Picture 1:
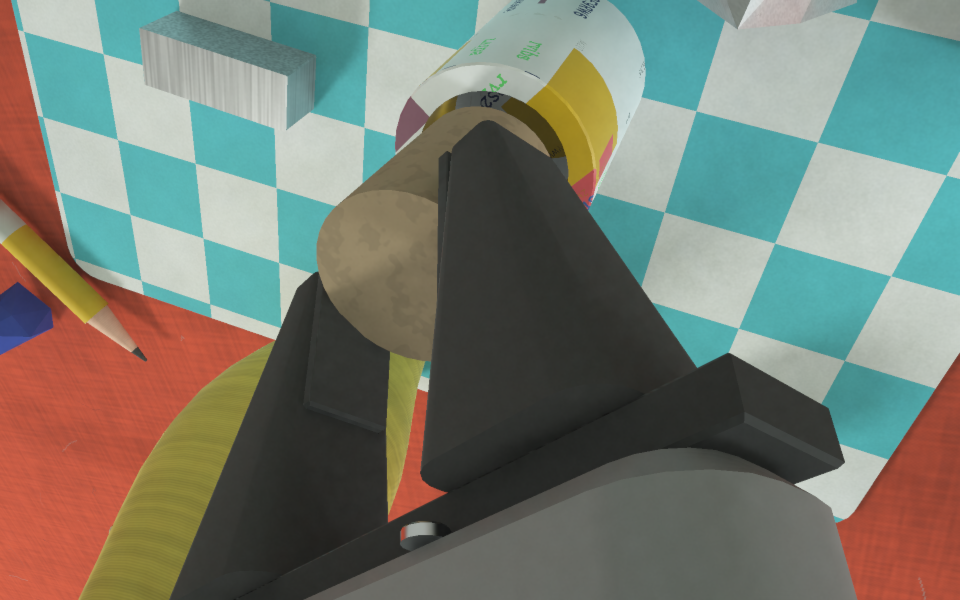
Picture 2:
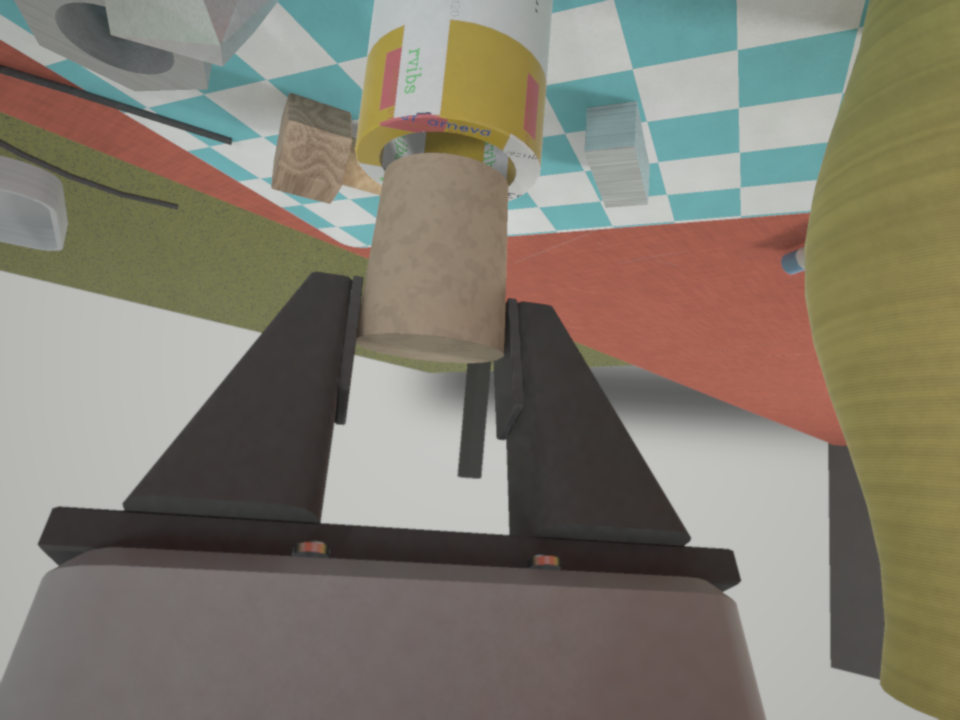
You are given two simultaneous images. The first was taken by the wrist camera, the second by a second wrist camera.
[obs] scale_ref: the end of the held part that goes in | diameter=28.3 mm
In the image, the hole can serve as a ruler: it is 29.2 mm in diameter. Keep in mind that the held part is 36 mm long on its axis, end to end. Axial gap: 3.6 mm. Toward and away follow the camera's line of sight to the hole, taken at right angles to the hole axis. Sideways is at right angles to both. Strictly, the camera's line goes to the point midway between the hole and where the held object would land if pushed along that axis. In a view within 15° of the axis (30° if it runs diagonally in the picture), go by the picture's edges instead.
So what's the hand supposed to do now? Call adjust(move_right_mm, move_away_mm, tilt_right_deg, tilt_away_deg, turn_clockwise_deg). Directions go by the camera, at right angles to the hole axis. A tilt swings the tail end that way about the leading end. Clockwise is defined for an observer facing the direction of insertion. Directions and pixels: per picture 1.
adjust(0.0, 0.0, 0, 0, 0)
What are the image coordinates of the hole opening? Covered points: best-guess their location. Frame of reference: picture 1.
x=491, y=167
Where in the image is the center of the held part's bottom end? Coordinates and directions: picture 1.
x=485, y=175
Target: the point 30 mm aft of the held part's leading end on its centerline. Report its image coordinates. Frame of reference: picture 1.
x=421, y=261
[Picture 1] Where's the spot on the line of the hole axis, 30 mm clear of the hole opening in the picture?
x=431, y=249
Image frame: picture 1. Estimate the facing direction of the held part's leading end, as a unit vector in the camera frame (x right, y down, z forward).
[0.33, -0.55, 0.76]
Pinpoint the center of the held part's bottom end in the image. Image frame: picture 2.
x=446, y=184
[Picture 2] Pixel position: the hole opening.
x=448, y=168
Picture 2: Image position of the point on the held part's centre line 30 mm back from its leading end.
x=432, y=322
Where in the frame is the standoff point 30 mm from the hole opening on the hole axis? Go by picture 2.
x=434, y=304
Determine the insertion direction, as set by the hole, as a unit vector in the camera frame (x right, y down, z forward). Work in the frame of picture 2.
[0.09, -0.98, 0.17]
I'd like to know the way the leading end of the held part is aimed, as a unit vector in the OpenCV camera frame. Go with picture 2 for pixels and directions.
[0.08, -0.98, 0.16]
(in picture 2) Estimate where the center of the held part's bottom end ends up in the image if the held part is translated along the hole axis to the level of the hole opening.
x=448, y=168
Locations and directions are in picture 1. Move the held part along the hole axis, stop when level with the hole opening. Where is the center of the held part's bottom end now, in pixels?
x=491, y=167
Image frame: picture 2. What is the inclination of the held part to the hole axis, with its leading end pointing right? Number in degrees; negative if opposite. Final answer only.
0
